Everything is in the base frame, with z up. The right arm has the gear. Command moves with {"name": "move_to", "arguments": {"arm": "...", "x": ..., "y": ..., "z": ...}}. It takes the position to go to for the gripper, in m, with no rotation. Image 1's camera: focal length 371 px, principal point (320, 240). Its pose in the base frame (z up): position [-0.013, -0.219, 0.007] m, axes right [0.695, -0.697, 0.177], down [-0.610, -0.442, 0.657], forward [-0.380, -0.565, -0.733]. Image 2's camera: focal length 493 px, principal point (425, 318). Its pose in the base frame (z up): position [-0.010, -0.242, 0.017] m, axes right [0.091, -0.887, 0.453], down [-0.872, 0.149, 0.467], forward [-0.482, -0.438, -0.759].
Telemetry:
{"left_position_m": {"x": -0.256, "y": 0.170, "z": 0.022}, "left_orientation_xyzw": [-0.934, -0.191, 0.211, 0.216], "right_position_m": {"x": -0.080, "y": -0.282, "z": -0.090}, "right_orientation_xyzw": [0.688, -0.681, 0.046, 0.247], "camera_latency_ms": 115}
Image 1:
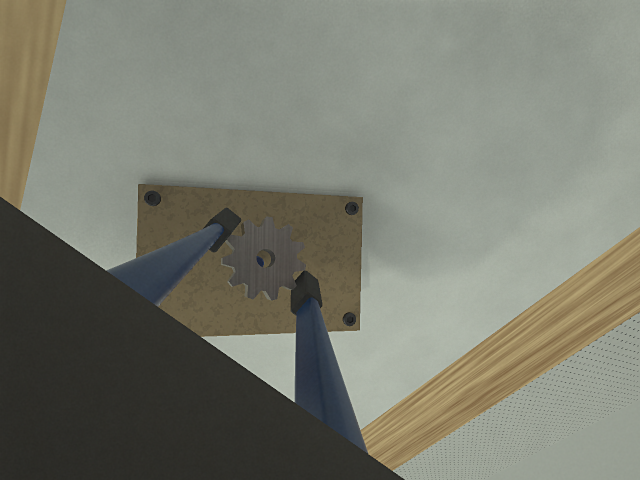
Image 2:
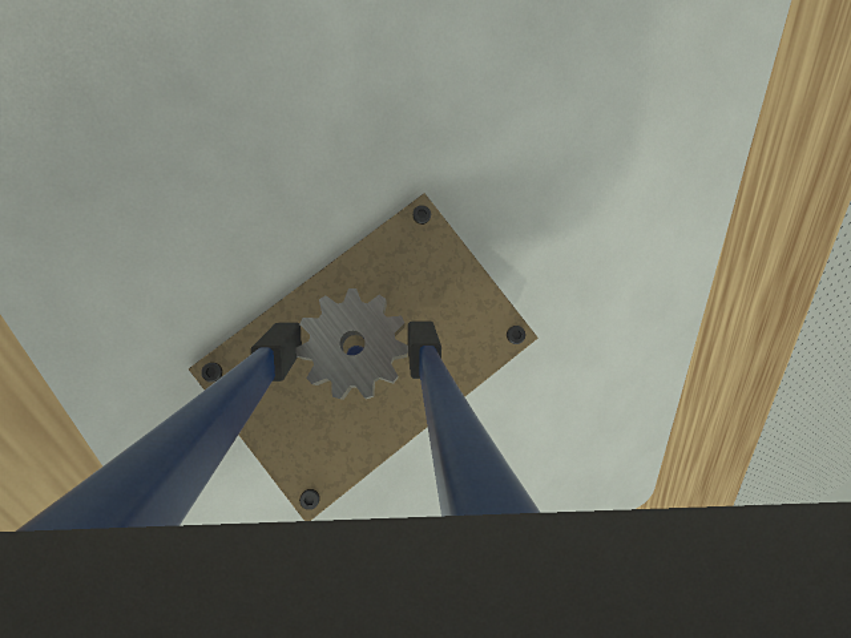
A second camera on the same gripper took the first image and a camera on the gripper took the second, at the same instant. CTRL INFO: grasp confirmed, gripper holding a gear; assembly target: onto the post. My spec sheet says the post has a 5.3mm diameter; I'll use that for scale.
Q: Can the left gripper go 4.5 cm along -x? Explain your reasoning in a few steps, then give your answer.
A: Now at {"x": -0.256, "y": 0.170, "z": 0.022}
Move by {"x": -0.045, "y": 0.000, "z": 0.000}
x: -0.256 - 0.045 = -0.301
y: 0.170 + 0.000 = 0.170
z: 0.022 + 0.000 = 0.022
=> {"name": "move_to", "arguments": {"arm": "left", "x": -0.301, "y": 0.170, "z": 0.022}}

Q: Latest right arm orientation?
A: [0.688, -0.681, 0.046, 0.247]
